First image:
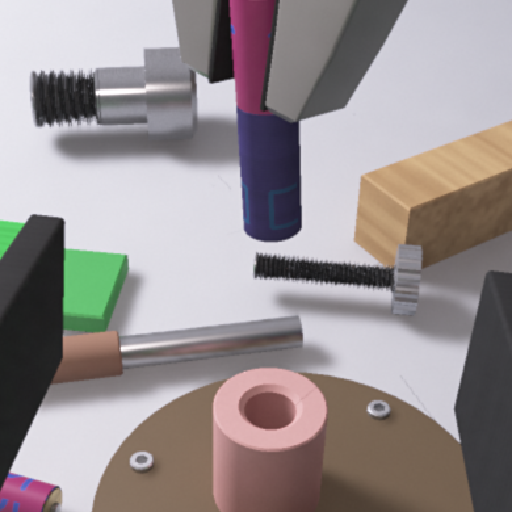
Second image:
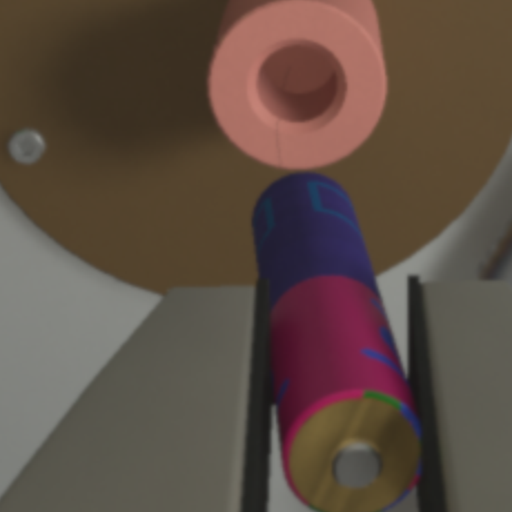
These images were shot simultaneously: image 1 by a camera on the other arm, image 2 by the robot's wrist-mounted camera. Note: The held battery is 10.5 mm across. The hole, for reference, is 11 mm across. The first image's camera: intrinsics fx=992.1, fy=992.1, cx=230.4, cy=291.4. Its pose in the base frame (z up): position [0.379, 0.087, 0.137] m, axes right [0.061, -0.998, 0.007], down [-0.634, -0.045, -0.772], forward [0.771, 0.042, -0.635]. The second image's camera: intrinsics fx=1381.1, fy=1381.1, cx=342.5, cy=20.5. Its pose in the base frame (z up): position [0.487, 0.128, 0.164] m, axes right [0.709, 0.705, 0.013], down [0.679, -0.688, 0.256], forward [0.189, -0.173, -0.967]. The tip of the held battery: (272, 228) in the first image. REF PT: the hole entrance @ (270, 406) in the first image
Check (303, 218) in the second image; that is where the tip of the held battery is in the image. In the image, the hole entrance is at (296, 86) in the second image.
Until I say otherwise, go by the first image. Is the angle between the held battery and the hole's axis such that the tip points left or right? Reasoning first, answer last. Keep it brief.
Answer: Tip at (272, 228)
30 mm back along its center line: (266, 70)
If it were straight, that would be at (279, 76)
The difference has a component of 13.3 px left
At about 6.19 px/mm, that's 13.3 / 6.19 = 2.1 mm
Its back end leans asin(2.1 / 30) = 4° that way, so its tip points right
Answer: right
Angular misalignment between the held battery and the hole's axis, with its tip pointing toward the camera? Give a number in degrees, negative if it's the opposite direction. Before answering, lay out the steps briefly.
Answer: If it were straight, the held battery would be seen about 54° from end-on
It's seen about 58° from end-on
Its back end leans 58 - 54 = 4° away from the camera, so its tip points toward the camera
Answer: 4
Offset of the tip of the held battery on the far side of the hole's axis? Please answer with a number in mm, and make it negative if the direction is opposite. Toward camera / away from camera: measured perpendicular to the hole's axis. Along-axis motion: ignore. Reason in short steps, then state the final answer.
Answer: The first image: tip at (272, 228), hole at (270, 406)
The second image: tip at (303, 218), hole at (296, 86)
Let g be the gap along the axis, d the offset away from the first image's camera, and s the offset to the right in the first image
s ≈ -1.1 mm
In the first image it looks 31.9 mm out along the axis: 0.7 g + 0.72 d = 31.9
In the second image it looks 1.5 mm across the axis (right is positive): 0.76 d - 0.65 s = 1.5
Solving: g = 44.5 mm, d = 1.0 mm
Answer: 1.0
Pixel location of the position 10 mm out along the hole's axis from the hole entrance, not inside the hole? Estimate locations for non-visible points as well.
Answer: (272, 371)
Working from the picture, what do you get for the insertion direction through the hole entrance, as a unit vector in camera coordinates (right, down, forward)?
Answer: [-0.01, 0.77, 0.64]
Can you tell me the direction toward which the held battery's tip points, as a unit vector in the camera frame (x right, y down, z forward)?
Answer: [0.06, 0.82, 0.58]
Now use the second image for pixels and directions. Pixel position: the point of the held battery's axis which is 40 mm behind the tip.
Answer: (348, 428)
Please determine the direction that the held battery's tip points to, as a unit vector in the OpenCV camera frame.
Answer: [-0.11, -0.25, 0.96]
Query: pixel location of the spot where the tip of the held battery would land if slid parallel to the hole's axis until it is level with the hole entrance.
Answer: (308, 86)
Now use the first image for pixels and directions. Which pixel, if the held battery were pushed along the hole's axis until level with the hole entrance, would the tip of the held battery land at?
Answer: (265, 402)
